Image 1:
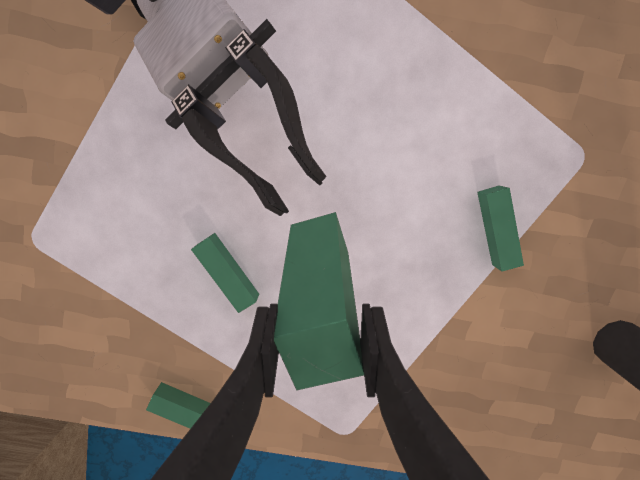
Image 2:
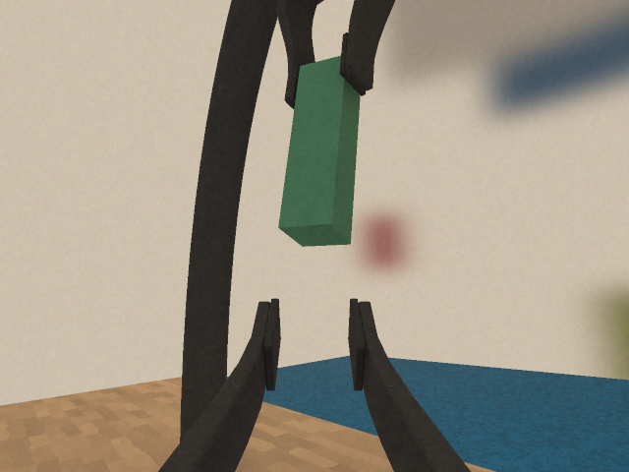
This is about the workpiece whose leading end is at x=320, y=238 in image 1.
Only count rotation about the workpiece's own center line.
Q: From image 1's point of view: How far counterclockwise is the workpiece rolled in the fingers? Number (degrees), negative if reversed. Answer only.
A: +17.0
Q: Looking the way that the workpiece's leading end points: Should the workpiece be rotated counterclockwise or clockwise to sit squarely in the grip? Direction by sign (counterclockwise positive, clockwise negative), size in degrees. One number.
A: -17.0
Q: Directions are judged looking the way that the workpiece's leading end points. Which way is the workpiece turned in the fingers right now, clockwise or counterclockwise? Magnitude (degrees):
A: counterclockwise, 17.0 degrees
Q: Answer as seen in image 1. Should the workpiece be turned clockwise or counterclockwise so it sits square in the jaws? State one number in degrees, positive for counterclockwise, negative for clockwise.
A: -17.0
